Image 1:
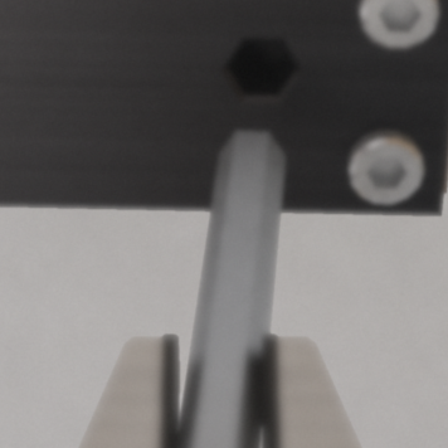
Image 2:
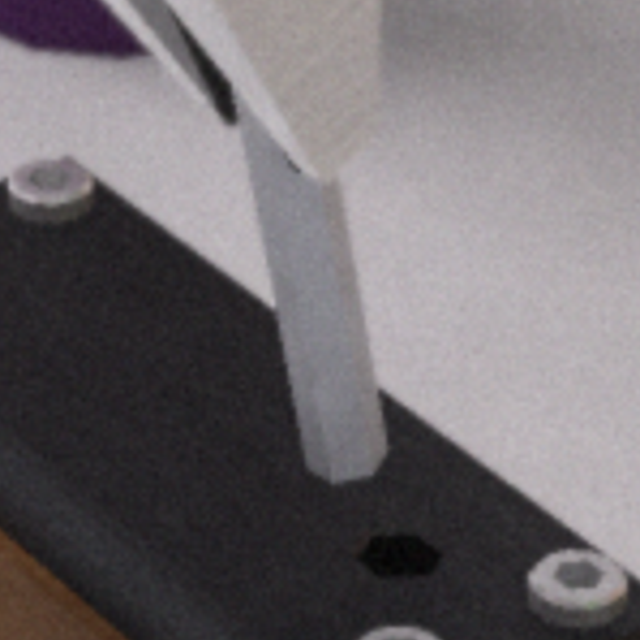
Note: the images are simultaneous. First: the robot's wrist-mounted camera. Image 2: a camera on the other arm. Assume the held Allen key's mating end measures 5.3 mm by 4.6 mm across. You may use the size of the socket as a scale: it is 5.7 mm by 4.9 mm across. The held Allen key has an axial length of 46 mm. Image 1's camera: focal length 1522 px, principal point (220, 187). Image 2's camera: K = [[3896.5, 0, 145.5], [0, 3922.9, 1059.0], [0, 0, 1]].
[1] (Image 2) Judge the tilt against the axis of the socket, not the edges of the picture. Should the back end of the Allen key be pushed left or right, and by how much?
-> Right, 10°
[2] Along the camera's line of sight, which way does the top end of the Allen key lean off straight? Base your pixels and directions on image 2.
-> Toward the camera
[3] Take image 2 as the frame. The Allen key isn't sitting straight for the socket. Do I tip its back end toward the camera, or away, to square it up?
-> Away
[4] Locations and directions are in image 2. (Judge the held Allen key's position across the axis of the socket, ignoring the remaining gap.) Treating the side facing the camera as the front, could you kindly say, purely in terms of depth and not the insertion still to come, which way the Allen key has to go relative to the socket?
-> Toward the back
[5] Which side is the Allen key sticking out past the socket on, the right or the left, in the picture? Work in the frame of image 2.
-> left
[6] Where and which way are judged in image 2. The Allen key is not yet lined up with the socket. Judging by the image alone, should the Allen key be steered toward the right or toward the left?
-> Toward the right
